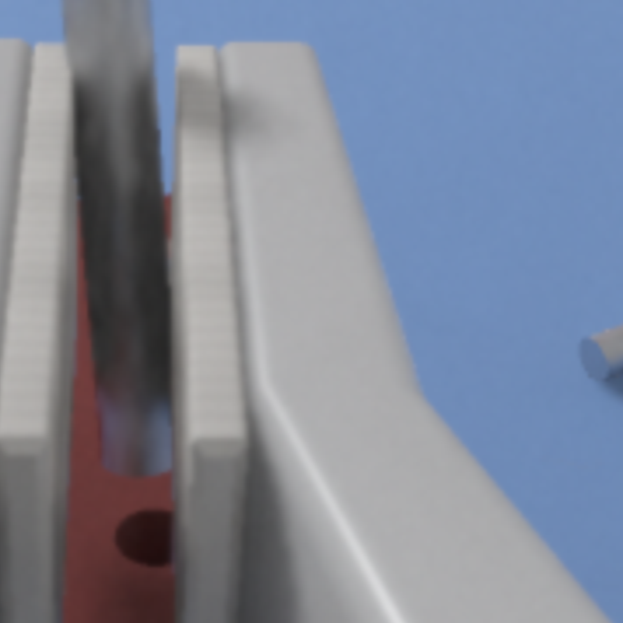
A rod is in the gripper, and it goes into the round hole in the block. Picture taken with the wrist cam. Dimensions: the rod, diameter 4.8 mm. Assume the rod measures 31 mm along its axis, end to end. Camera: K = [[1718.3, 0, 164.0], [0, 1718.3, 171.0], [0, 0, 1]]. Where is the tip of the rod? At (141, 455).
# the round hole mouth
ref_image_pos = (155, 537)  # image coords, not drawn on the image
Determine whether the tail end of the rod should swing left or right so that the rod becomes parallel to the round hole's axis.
right
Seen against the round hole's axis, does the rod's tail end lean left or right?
left
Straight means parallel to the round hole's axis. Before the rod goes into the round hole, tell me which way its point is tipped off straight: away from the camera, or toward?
Toward
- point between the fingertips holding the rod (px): (124, 188)
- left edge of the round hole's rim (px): (114, 536)
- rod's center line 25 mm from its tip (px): (109, 43)
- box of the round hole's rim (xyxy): [114, 508, 196, 566]
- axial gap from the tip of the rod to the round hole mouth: 6.7 mm
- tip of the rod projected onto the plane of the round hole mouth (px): (139, 541)
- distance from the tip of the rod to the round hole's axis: 1.0 mm
